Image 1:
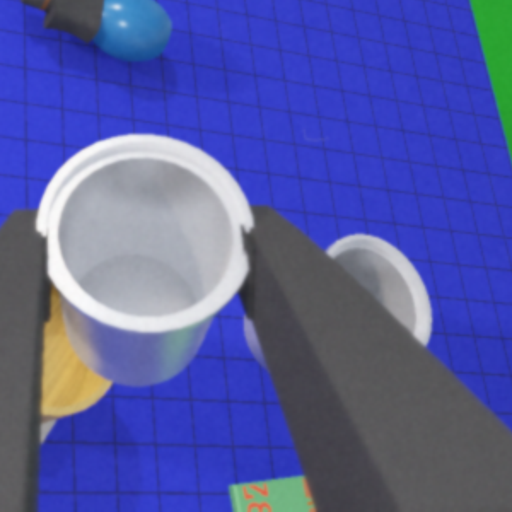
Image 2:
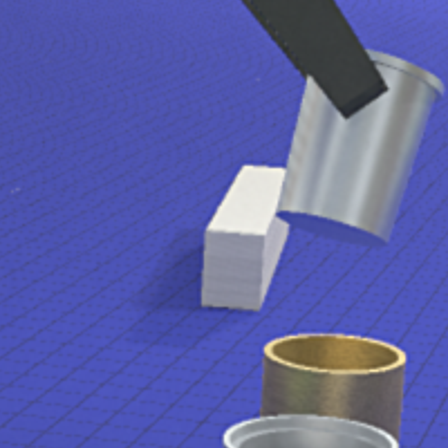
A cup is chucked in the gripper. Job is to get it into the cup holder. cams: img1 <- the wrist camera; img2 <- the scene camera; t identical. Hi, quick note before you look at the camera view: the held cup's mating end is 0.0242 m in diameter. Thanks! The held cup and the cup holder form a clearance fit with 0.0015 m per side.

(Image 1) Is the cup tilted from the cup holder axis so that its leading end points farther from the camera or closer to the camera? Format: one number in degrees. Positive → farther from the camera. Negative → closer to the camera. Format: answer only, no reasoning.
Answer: 18
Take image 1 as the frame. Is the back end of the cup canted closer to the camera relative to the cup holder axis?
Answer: yes
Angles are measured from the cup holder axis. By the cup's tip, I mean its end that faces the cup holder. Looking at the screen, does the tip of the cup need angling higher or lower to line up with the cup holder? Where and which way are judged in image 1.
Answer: Higher
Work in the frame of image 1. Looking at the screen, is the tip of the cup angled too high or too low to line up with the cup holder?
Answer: Too low
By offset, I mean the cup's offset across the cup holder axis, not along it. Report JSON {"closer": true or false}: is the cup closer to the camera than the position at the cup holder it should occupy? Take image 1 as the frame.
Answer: {"closer": false}
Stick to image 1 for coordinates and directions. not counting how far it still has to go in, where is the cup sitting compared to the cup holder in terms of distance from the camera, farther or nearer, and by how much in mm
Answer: farther, 2.6 mm
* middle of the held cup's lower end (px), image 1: [134, 316]
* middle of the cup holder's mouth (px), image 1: [52, 335]
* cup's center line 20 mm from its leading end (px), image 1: [139, 270]
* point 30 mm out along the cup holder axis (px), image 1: [118, 299]
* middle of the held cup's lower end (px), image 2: [331, 229]
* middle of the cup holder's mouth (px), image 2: [335, 353]
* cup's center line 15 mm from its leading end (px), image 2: [350, 161]
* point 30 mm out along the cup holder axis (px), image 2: [345, 215]
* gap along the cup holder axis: 27.6 mm
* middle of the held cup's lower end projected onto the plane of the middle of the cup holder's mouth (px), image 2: [322, 356]
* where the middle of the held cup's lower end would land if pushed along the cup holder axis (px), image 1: [71, 347]
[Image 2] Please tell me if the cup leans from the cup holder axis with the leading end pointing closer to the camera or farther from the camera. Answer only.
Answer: closer
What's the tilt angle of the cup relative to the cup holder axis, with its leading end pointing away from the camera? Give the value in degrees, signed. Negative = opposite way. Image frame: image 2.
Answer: -22
